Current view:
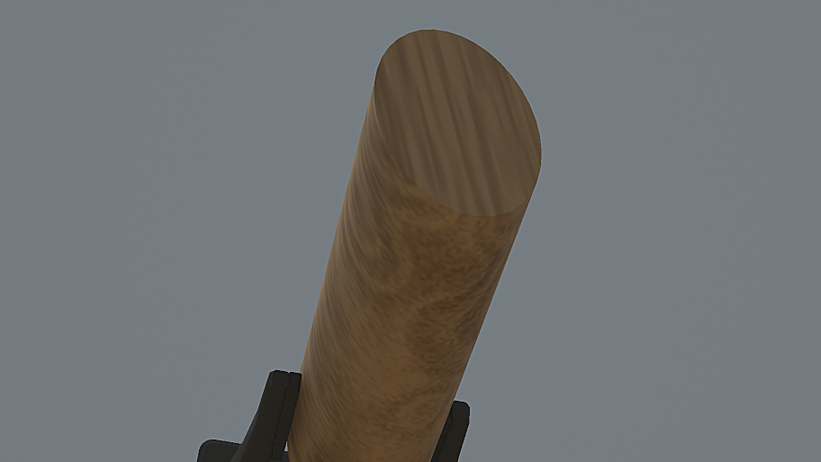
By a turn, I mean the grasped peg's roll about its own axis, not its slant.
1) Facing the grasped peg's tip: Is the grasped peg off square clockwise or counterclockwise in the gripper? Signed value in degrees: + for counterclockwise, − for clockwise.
13
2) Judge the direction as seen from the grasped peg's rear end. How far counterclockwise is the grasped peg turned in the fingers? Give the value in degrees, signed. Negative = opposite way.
-13
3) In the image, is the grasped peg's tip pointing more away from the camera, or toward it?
toward
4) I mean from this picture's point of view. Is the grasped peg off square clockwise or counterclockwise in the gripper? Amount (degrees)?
counterclockwise, 13°
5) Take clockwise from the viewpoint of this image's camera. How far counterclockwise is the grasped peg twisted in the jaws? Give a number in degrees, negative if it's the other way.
13
